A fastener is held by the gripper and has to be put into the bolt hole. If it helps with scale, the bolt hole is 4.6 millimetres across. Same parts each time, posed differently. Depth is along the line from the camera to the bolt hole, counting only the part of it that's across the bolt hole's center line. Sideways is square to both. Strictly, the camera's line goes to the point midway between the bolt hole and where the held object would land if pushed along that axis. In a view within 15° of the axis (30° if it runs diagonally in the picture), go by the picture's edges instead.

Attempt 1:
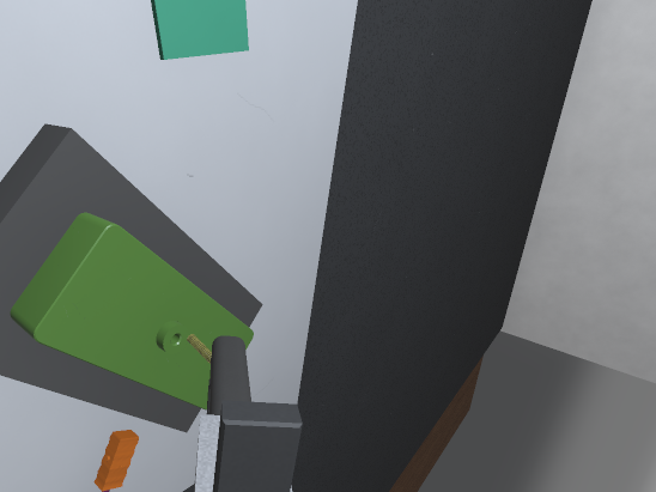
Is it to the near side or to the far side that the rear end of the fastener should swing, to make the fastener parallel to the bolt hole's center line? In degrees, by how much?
11° to the near side

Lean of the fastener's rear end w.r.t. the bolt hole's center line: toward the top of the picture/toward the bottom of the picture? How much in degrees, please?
12° down

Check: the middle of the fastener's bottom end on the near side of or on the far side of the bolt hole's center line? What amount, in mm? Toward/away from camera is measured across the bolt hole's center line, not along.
2.2 mm to the near side

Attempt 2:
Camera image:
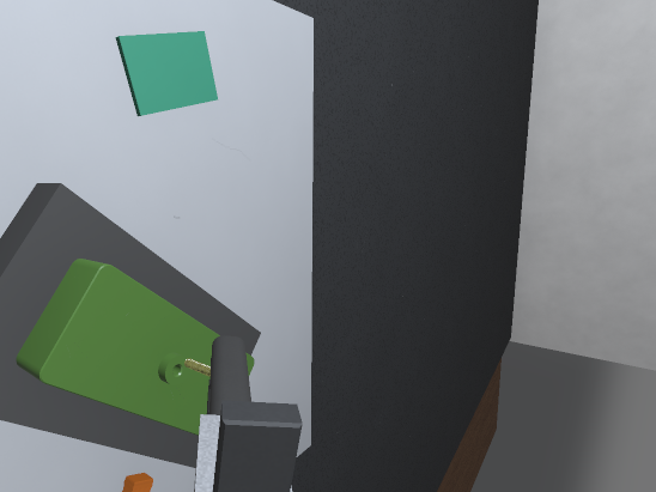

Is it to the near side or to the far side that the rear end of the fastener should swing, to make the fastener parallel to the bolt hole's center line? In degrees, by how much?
0°

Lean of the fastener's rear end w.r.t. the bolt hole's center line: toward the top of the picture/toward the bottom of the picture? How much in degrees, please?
0°

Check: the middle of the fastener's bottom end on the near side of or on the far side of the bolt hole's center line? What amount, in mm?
4.3 mm to the near side

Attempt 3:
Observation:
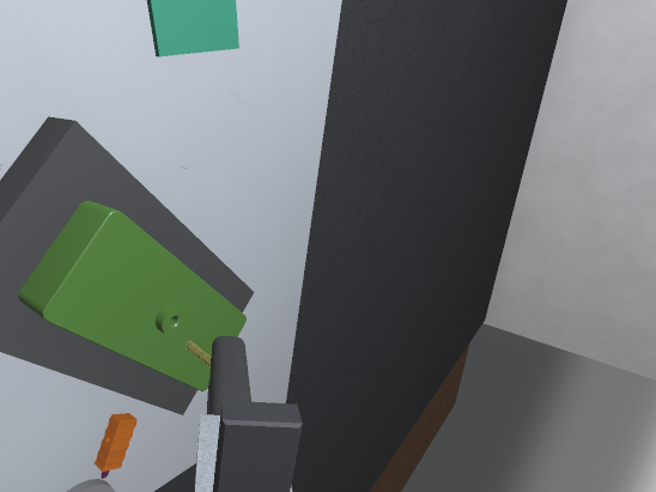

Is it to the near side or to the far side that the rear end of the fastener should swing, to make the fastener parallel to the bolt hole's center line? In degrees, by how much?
5° to the near side

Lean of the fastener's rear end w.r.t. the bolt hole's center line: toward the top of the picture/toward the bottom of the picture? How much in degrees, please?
7° down

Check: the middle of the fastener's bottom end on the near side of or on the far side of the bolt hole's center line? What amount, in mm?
4.7 mm to the near side

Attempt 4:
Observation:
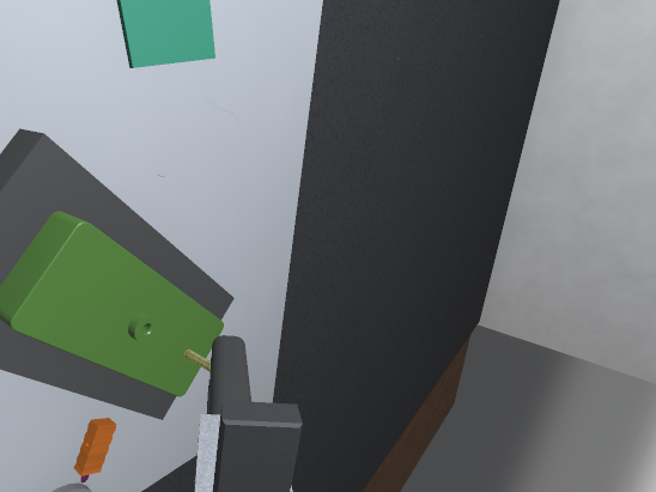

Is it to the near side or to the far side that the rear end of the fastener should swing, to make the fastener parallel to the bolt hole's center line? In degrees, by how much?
0°

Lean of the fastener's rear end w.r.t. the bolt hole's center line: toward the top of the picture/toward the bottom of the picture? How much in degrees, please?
0°

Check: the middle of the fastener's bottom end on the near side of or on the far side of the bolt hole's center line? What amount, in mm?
0.0 mm

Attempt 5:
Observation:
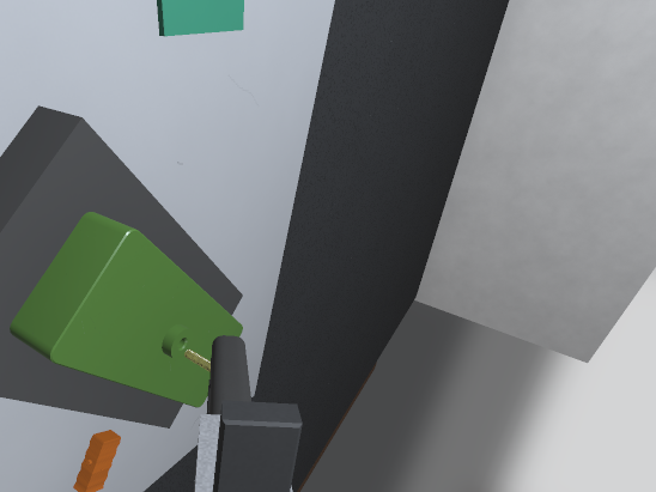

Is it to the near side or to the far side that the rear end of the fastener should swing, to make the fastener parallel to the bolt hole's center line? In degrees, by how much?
10° to the far side

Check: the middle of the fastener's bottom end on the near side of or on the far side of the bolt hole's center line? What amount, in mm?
6.5 mm to the far side

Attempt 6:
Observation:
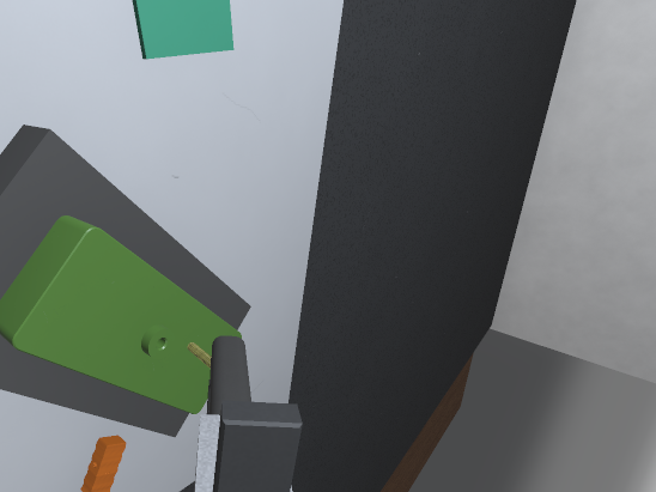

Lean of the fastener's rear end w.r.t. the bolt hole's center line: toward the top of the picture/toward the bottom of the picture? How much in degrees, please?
7° down

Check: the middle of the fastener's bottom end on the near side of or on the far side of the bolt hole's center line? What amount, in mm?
6.0 mm to the far side

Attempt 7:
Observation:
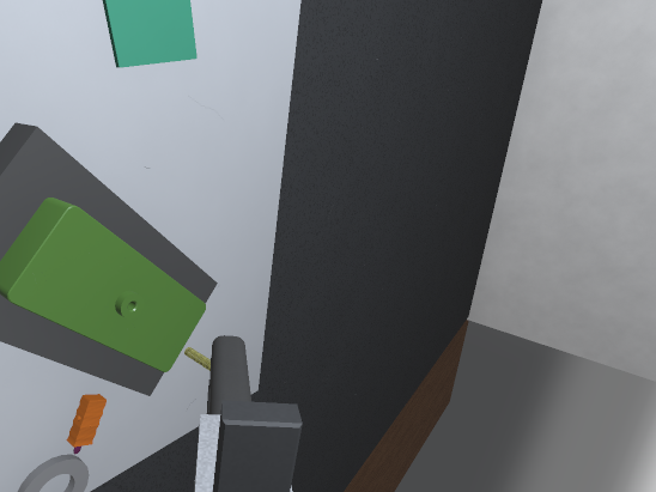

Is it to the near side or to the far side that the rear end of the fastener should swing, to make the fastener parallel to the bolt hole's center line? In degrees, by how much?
1° to the near side

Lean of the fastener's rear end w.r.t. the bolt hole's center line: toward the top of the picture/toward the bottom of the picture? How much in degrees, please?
2° down

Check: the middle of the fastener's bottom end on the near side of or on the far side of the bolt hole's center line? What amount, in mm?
6.4 mm to the near side

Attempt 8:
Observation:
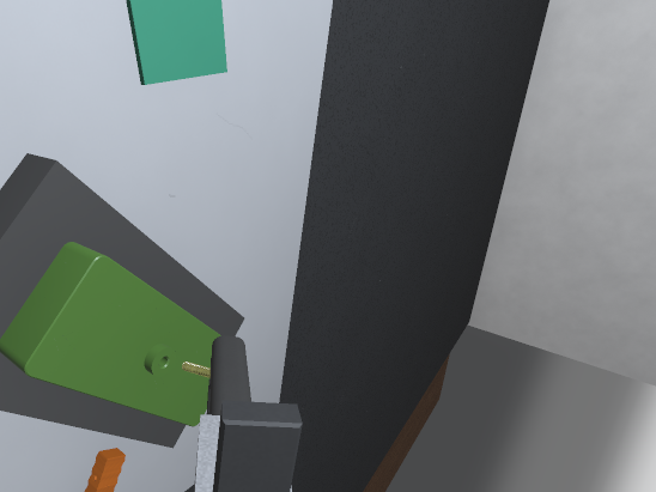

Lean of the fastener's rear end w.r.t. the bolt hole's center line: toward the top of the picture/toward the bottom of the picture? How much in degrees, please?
10° up
